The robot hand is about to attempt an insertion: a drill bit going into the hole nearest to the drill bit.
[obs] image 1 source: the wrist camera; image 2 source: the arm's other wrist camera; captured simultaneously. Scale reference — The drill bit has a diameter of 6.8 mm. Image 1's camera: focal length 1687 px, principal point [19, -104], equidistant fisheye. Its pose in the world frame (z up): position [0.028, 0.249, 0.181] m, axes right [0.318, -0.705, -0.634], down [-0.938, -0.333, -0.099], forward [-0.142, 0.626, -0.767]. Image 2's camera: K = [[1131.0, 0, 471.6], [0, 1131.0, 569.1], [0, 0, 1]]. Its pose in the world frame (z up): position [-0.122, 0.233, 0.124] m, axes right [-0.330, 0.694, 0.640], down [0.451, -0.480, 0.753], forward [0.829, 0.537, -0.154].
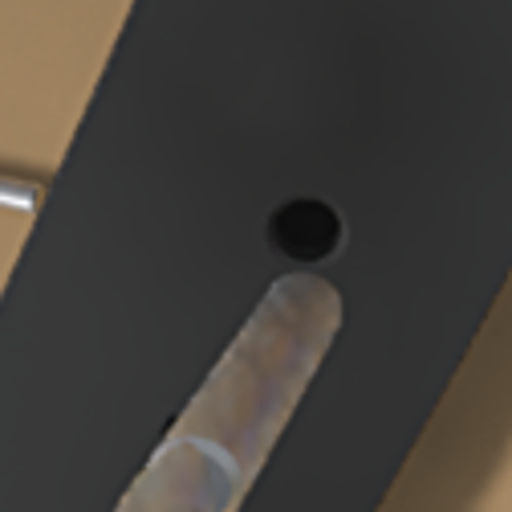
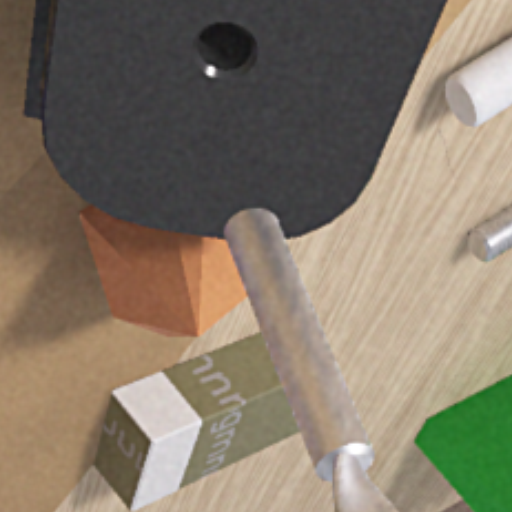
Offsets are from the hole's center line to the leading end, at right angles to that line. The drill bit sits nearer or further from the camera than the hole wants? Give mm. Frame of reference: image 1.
Nearer, 3 mm.
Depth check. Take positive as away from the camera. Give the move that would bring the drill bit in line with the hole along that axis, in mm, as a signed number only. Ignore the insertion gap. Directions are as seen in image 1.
+3
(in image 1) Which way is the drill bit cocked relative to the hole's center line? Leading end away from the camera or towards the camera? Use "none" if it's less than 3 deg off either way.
none
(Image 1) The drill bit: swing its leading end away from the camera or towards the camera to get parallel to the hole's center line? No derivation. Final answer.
Towards
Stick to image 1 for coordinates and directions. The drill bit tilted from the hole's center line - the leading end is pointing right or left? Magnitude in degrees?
11 deg right
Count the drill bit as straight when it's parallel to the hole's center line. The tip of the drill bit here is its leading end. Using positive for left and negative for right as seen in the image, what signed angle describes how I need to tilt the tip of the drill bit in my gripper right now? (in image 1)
11°
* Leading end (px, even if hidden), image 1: [305, 307]
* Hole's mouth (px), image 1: [307, 232]
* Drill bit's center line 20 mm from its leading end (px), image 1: [251, 393]
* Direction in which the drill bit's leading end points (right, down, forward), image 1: [0.36, -0.10, 0.93]
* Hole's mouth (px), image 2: [225, 51]
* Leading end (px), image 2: [249, 225]
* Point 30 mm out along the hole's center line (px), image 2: [247, 216]
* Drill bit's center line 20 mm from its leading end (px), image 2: [299, 349]
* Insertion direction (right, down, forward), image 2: [-0.19, -0.87, 0.46]
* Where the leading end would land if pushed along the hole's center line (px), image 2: [228, 71]
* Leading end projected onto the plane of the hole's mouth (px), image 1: [309, 204]
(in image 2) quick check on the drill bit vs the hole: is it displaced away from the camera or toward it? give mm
away from the camera, 3 mm
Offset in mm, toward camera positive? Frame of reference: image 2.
-3 mm
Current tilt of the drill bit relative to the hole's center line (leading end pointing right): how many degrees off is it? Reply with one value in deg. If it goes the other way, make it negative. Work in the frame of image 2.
-11
